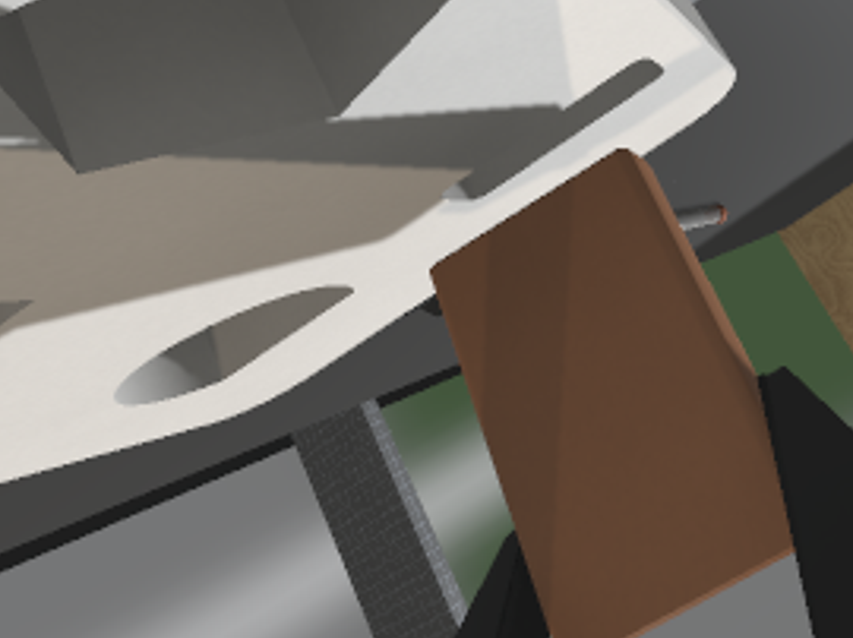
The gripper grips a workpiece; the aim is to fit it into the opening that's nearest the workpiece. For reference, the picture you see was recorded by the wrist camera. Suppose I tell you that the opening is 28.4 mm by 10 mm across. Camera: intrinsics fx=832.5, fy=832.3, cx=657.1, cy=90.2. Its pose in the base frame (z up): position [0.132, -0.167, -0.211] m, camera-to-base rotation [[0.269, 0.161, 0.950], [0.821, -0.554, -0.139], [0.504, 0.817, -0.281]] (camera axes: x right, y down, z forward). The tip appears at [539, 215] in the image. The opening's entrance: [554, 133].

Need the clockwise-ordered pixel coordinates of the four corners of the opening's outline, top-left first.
[433, 198], [644, 54], [668, 71], [476, 201]
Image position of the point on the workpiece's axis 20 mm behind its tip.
[608, 380]
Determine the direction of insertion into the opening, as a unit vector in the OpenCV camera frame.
[-0.50, -0.82, 0.28]
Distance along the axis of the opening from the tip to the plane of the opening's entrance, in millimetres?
6.7 mm
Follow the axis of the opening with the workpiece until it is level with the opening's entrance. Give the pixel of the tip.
[512, 165]
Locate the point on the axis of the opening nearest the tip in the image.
[582, 183]
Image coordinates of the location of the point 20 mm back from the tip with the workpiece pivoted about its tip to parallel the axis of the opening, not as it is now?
[626, 376]
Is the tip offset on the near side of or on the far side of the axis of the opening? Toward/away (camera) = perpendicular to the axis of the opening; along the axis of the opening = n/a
far side
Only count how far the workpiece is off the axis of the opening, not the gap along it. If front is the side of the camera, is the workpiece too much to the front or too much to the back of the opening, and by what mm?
Too much to the back, 3.3 mm.
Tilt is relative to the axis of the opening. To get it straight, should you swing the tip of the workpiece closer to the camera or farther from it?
closer
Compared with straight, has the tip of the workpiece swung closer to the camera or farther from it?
farther
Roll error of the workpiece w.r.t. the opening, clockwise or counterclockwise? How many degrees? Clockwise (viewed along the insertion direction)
2° clockwise
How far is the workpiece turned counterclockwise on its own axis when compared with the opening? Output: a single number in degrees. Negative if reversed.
-2
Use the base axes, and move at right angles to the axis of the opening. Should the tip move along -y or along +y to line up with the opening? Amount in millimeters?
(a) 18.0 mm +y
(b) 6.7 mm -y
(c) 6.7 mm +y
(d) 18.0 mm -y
c
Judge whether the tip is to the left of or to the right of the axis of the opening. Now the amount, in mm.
5.9 mm left
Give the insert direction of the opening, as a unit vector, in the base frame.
[0.00, 0.00, -1.00]
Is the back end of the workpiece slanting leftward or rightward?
It slants leftward.
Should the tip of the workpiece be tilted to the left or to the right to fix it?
The tip should be tilted to the left.
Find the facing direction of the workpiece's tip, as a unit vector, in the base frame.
[0.21, 0.01, -0.98]
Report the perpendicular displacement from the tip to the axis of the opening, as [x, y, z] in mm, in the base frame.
[-1.3, 6.7, 0.0]
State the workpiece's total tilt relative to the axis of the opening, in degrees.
12
